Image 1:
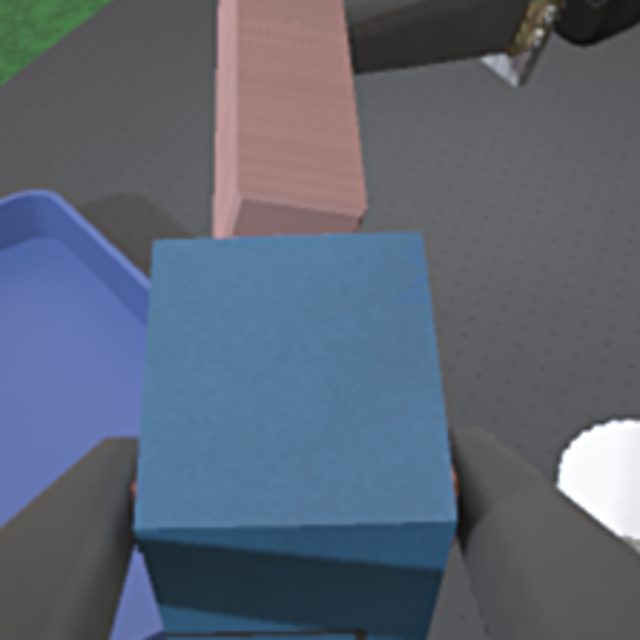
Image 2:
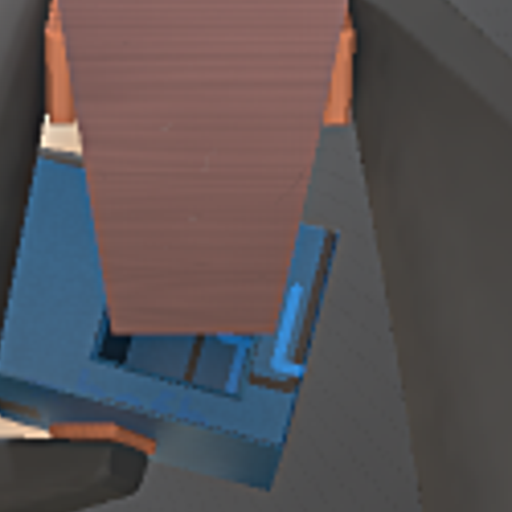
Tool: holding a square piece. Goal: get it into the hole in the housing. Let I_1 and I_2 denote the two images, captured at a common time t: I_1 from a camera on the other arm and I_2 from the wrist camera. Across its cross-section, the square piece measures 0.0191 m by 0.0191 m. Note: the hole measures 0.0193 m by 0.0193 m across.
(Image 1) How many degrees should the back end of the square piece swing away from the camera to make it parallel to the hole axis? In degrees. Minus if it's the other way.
0

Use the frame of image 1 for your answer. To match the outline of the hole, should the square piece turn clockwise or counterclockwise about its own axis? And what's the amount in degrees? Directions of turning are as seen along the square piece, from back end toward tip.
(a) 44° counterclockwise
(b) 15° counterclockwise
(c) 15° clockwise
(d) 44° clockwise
c

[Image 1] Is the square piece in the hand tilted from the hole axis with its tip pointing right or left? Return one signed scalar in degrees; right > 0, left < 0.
0

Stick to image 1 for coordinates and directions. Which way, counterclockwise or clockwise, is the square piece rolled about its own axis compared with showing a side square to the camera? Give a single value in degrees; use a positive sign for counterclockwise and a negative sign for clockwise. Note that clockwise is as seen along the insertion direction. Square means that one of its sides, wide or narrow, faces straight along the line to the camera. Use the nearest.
15
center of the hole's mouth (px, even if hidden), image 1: (292, 366)
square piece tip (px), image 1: (287, 248)
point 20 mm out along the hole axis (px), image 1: (288, 255)
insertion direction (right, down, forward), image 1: [-0.02, 0.83, -0.55]
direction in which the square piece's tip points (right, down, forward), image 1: [-0.02, 0.83, -0.56]
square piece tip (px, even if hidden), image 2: (193, 259)
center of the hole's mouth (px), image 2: (186, 307)
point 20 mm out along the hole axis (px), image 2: (185, 264)
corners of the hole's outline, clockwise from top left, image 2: (137, 223), (274, 258), (237, 392), (97, 356)
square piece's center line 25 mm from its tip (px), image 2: (195, 191)
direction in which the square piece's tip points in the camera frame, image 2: [0.07, 0.47, 0.88]
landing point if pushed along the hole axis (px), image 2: (193, 308)
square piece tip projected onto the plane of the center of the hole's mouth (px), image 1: (291, 370)
